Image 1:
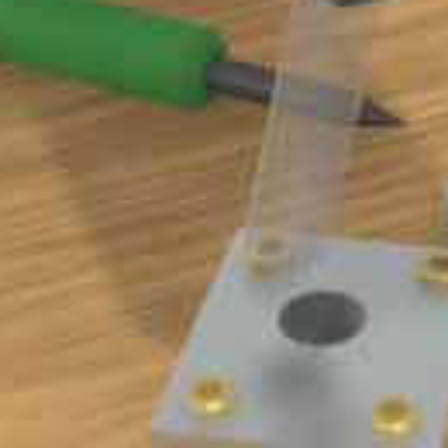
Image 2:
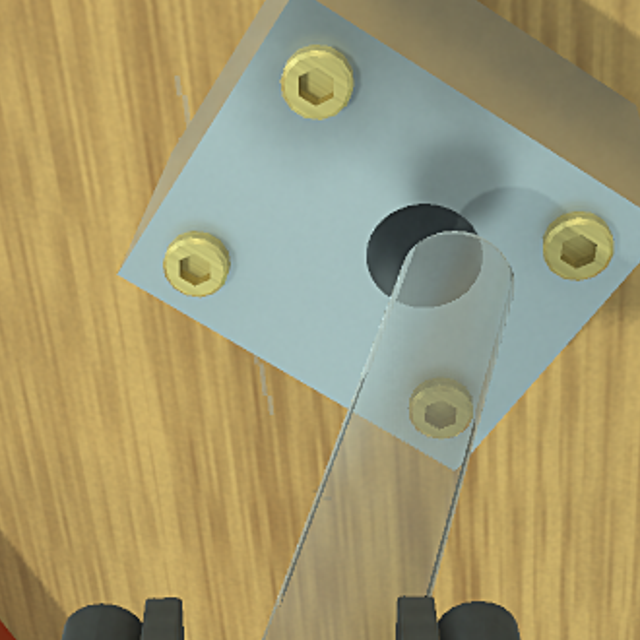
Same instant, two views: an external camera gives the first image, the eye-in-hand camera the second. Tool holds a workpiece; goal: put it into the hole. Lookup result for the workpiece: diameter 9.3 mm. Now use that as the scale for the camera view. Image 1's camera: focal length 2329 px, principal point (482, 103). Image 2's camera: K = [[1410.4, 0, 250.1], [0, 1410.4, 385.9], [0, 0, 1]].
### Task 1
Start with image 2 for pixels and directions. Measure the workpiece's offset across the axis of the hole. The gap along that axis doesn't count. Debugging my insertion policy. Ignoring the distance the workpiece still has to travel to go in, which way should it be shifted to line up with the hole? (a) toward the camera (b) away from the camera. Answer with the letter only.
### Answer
b

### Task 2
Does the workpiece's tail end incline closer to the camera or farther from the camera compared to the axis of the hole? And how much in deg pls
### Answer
farther, 9°

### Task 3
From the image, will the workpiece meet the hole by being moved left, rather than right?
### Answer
Yes

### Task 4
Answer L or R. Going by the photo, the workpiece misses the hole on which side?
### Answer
R
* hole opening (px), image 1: (322, 318)
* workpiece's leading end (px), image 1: (284, 246)
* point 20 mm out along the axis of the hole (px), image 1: (314, 173)
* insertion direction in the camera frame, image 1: [0.01, 0.84, 0.54]
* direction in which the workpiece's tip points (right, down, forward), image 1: [-0.21, 0.76, 0.61]
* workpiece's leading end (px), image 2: (460, 273)
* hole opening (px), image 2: (424, 256)
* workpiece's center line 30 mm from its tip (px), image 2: (374, 538)
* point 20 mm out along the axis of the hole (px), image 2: (417, 375)
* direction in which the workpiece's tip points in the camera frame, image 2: [0.29, -0.64, 0.71]
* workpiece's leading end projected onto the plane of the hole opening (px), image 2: (460, 226)
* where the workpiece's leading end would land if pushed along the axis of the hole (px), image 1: (288, 309)
